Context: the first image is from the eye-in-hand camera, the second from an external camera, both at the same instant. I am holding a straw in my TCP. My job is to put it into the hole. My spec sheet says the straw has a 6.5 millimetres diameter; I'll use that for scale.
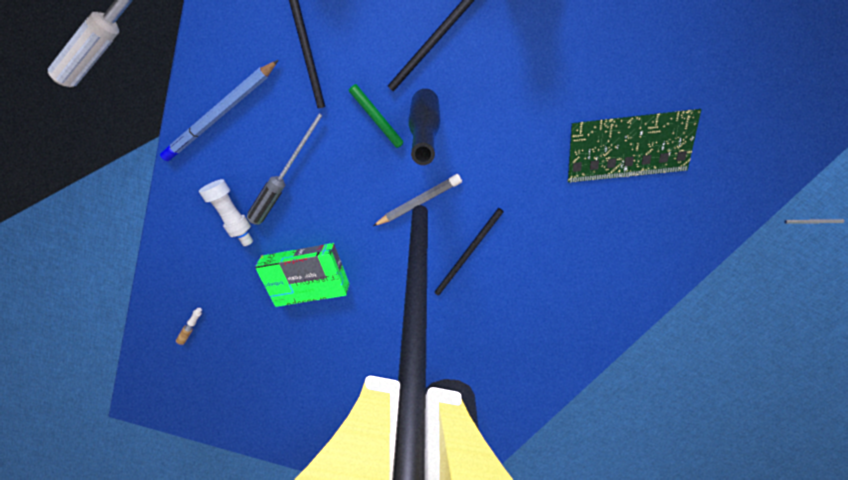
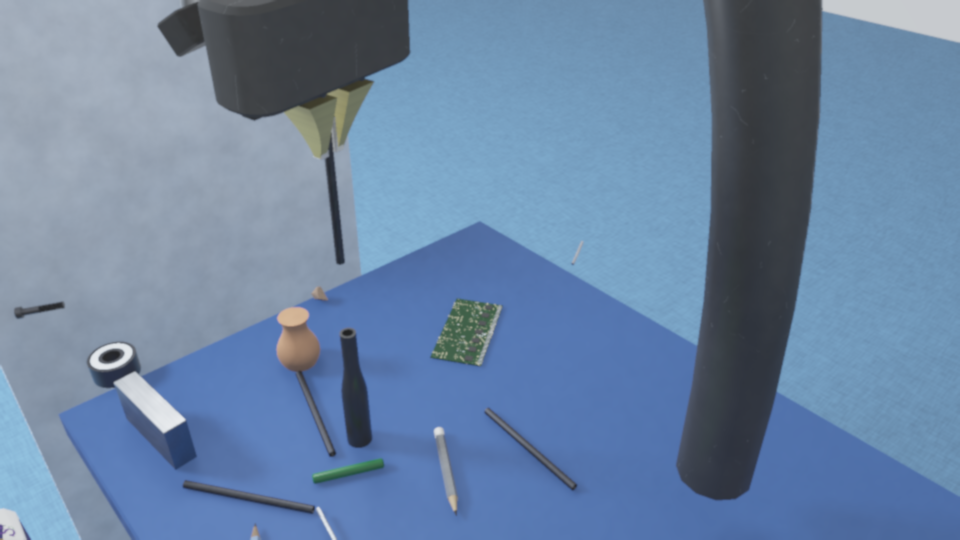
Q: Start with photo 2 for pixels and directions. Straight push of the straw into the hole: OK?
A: Yes. It's lined up and straight, so slide it straight in.
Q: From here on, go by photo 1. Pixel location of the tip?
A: (420, 212)
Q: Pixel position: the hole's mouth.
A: (423, 154)
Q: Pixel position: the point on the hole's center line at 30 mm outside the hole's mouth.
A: (422, 175)
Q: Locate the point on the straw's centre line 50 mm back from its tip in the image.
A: (416, 290)
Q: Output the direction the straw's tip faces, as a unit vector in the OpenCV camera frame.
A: [0.01, -0.53, 0.85]
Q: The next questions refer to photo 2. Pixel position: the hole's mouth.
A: (347, 332)
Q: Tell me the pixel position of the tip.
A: (340, 262)
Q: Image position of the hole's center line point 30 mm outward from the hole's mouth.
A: (344, 301)
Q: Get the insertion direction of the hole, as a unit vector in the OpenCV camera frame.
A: [-0.01, 0.82, 0.57]
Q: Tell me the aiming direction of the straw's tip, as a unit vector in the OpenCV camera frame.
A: [-0.02, 0.82, 0.57]
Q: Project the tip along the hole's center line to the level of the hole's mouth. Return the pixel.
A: (348, 333)
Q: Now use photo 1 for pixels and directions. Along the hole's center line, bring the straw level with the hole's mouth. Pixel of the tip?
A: (422, 155)
